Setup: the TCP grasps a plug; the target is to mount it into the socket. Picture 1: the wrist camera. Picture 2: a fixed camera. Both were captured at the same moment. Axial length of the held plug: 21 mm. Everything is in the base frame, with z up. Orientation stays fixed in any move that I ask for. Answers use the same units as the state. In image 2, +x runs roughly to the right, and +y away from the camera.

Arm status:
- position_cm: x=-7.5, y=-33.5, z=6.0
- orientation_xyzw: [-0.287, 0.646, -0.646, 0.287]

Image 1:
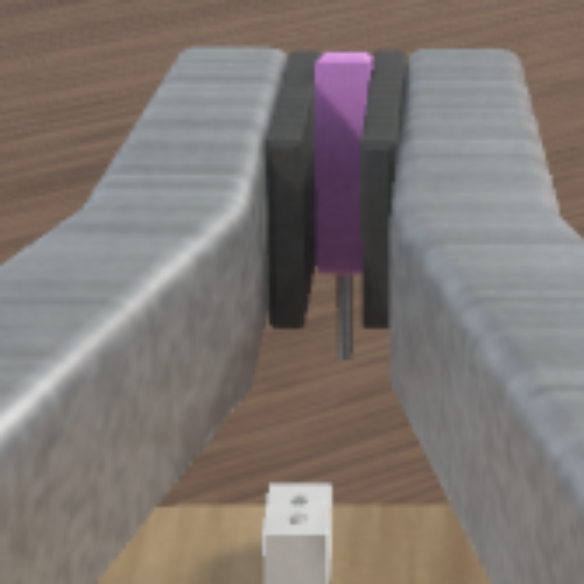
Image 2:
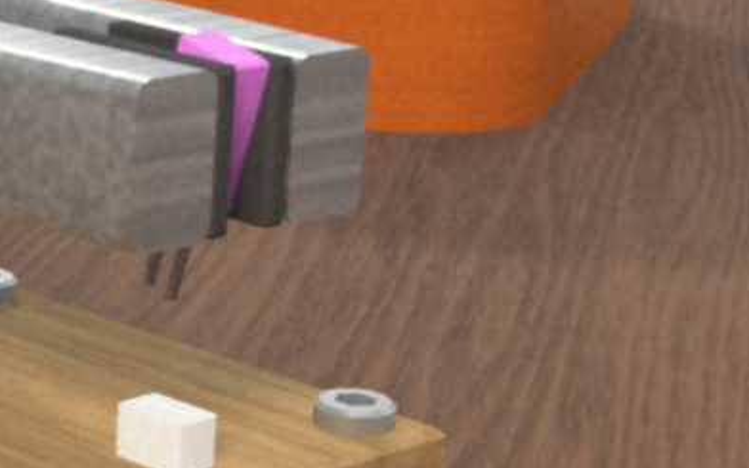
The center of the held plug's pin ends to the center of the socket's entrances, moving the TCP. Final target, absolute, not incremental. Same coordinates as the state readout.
x=-7.4, y=-33.1, z=4.9
